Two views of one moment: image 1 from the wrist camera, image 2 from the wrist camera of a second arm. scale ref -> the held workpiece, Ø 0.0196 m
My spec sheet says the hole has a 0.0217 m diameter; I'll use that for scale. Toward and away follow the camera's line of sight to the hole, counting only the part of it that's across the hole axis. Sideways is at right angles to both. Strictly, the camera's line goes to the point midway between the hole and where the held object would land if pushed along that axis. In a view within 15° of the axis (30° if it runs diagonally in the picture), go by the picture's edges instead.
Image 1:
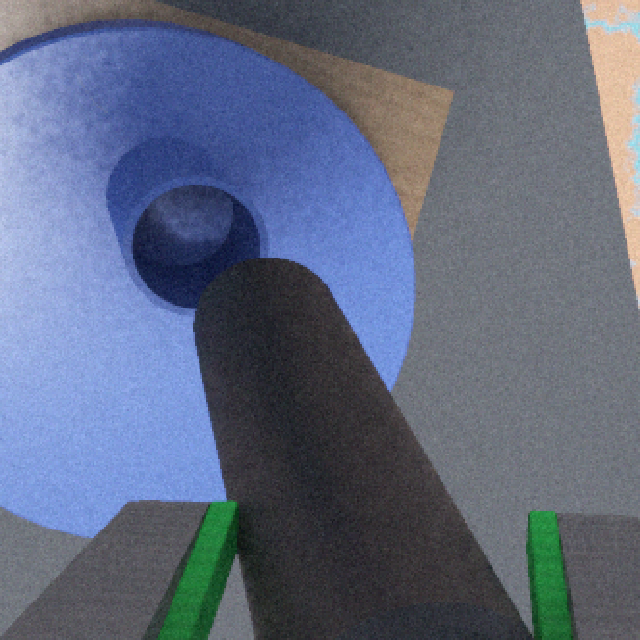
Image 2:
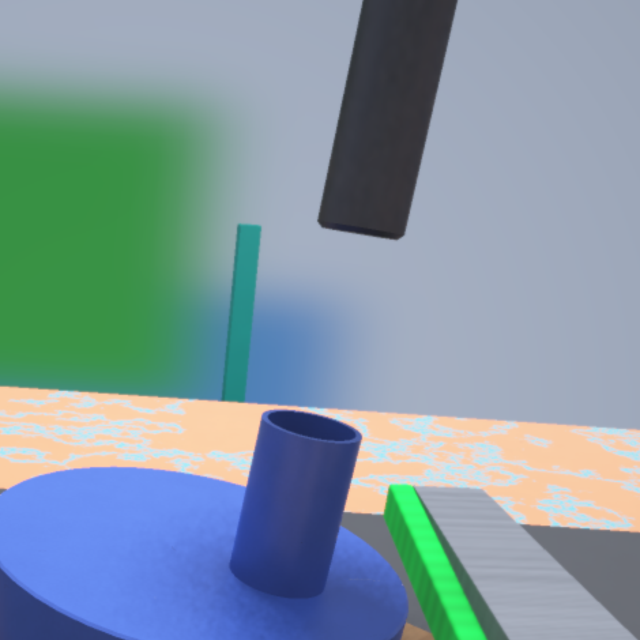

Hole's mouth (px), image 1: (197, 248)
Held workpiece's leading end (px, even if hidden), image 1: (266, 324)
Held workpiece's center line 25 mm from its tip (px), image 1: (294, 396)
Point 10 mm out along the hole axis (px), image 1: (206, 262)
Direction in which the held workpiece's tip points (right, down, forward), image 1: [-0.28, -0.42, 0.87]
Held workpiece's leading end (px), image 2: (359, 233)
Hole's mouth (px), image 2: (311, 425)
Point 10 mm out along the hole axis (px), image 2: (320, 386)
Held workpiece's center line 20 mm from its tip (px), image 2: (378, 143)
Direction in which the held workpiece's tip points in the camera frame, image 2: [-0.16, 0.96, 0.21]
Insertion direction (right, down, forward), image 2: [-0.16, 0.95, 0.28]
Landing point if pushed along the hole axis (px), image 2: (313, 429)
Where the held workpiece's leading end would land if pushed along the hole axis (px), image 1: (213, 241)
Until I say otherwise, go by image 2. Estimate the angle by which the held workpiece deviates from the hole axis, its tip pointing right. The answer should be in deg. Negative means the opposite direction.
1
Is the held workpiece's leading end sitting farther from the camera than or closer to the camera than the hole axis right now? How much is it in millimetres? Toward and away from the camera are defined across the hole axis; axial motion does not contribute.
3 mm closer
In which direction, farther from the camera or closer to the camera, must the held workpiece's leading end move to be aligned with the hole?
Farther
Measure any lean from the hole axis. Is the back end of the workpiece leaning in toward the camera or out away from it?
away
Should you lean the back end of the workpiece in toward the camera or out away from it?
toward
